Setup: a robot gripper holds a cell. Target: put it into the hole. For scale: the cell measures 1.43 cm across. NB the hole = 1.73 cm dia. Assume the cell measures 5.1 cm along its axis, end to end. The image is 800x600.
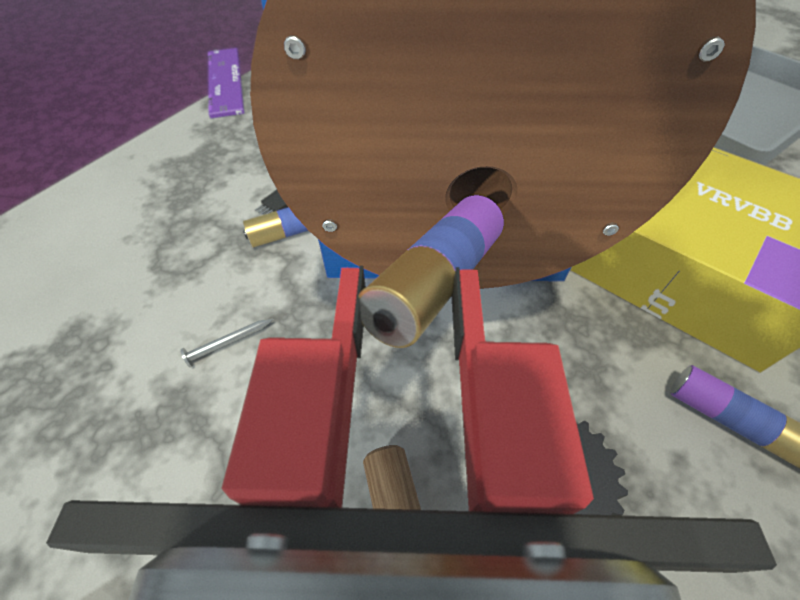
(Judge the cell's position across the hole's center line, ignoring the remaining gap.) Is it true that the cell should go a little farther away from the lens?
No

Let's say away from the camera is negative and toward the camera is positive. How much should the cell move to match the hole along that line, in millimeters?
+4 mm

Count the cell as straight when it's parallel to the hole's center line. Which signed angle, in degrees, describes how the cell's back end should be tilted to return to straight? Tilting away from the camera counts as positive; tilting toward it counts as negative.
+24°

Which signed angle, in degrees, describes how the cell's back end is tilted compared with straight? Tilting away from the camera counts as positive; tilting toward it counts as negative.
-24°

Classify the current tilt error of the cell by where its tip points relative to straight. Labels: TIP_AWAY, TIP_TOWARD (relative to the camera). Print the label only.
TIP_AWAY

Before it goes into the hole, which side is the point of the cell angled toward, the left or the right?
It's angled toward the right.

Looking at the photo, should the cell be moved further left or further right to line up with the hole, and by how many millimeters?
Further right, 1 mm

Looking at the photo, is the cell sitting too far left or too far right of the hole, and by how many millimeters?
Too far left, 1 mm
